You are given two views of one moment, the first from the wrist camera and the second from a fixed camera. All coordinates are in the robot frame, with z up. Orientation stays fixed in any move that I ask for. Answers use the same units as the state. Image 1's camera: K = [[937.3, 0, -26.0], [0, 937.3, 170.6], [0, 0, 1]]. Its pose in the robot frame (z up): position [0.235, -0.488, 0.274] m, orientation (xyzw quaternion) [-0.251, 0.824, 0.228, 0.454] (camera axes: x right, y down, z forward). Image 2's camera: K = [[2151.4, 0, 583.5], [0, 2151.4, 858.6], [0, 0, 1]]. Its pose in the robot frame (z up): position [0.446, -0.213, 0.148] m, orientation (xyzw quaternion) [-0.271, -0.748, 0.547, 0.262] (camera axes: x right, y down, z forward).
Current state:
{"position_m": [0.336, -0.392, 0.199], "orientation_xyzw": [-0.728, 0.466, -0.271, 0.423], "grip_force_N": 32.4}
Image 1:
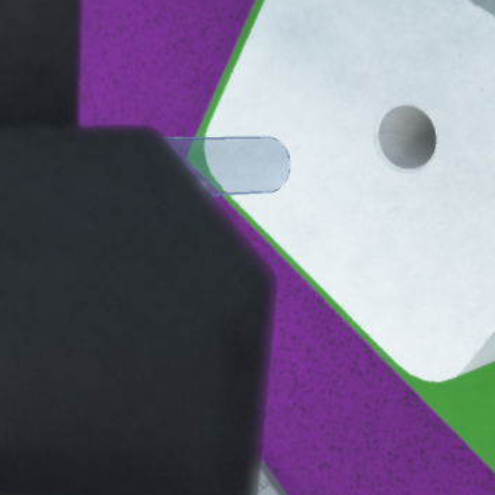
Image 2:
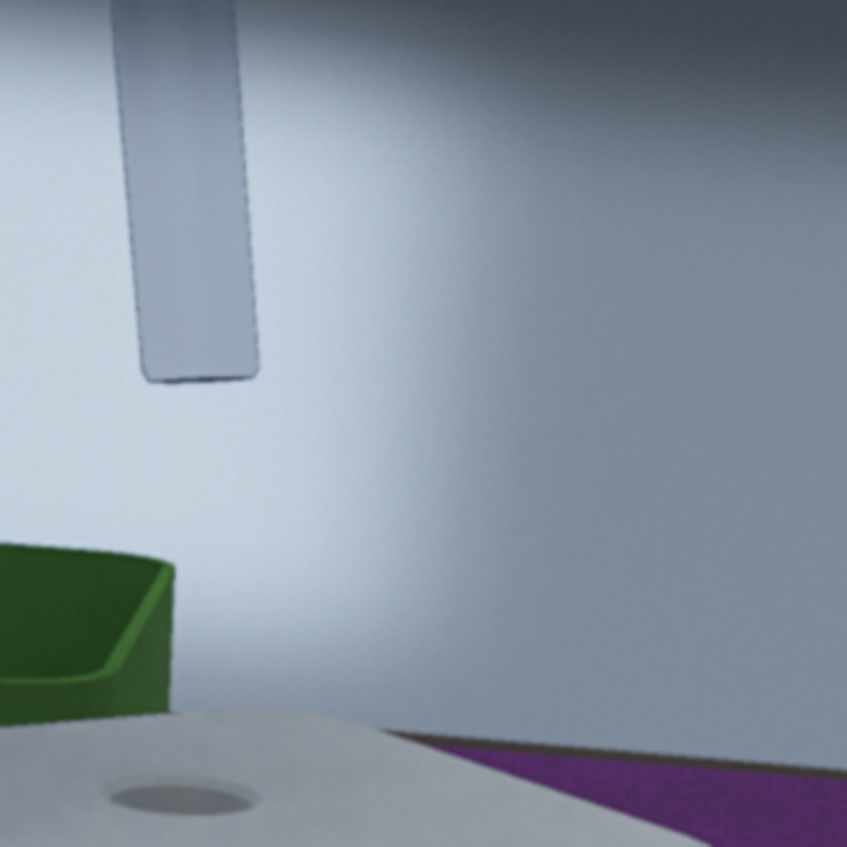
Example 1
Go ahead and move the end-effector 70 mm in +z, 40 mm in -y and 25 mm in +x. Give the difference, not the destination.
[0.025, -0.040, 0.070]
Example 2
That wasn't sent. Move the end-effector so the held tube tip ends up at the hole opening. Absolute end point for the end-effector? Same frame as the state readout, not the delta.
[0.336, -0.392, 0.158]
